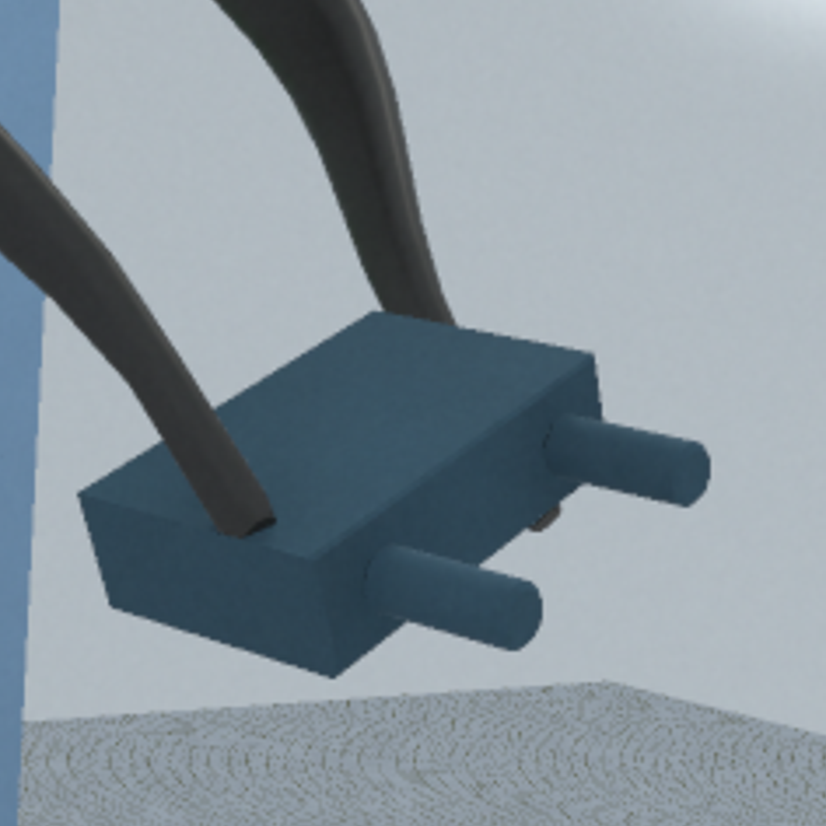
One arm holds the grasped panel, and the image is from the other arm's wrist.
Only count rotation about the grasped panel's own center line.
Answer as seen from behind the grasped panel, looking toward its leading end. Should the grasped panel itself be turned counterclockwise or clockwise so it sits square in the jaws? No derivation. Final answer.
Counterclockwise
